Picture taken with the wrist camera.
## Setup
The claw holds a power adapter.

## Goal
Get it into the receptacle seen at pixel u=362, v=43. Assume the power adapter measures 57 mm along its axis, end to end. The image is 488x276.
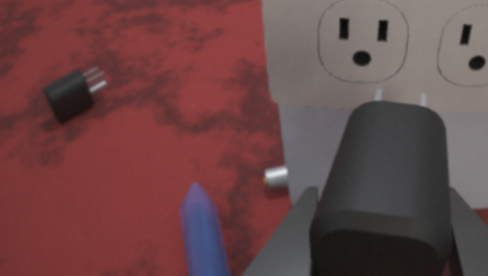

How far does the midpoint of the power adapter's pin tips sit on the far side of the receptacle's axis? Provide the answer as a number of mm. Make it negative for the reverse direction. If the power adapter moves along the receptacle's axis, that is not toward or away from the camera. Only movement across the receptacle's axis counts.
12.3

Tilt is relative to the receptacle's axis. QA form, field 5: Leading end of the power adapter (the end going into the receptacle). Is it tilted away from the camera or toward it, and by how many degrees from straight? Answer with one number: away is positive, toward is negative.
8°

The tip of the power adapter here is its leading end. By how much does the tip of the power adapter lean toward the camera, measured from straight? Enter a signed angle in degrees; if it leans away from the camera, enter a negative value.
-8°

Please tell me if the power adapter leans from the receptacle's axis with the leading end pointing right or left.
Right

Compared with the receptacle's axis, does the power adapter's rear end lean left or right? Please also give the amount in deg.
Left, 8 degrees

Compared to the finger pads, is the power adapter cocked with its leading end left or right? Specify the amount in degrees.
Right, 11 degrees

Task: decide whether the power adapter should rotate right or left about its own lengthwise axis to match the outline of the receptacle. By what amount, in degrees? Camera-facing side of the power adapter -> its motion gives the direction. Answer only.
0 degrees

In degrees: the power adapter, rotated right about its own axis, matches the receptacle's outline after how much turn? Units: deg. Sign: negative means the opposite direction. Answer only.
0

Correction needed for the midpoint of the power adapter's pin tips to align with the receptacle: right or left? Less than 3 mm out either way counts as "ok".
Left

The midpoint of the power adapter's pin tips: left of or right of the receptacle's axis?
Right
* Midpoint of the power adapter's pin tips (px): x=398, y=114
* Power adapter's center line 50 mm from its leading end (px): x=378, y=250
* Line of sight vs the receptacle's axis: 29 degrees
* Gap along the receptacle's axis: 22.8 mm
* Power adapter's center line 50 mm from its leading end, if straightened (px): x=413, y=268
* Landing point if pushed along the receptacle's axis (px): x=394, y=72
